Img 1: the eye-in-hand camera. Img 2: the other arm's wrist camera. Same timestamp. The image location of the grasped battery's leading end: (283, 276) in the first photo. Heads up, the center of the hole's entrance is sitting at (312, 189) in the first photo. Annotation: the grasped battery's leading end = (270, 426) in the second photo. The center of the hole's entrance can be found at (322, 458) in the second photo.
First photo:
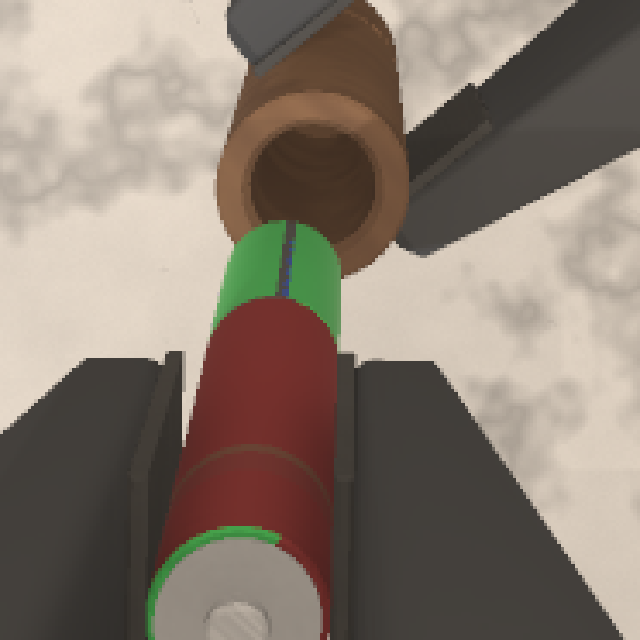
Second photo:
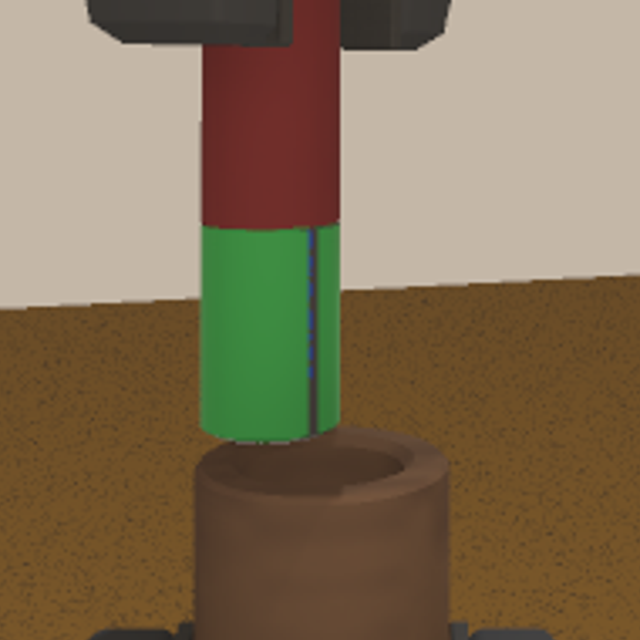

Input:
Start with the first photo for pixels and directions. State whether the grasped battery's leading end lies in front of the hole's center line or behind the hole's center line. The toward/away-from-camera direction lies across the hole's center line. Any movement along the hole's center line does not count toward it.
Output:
Behind

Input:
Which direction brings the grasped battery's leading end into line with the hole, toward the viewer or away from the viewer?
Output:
Toward

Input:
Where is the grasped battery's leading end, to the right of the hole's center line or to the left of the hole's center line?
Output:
Left

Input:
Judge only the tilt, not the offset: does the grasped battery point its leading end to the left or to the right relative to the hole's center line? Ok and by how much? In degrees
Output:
0°

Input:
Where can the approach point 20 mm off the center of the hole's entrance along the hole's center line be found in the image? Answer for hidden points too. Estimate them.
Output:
(303, 290)

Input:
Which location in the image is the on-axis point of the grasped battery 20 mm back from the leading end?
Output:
(267, 394)

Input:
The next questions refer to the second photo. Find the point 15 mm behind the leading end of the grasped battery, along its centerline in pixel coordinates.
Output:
(270, 226)

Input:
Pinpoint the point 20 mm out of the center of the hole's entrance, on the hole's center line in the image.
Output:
(321, 171)

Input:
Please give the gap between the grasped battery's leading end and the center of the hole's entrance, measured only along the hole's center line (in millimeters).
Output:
0

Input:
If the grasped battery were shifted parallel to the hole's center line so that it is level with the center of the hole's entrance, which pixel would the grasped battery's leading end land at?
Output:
(270, 431)

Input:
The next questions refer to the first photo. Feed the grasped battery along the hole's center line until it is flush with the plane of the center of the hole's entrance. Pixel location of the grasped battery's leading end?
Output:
(283, 274)
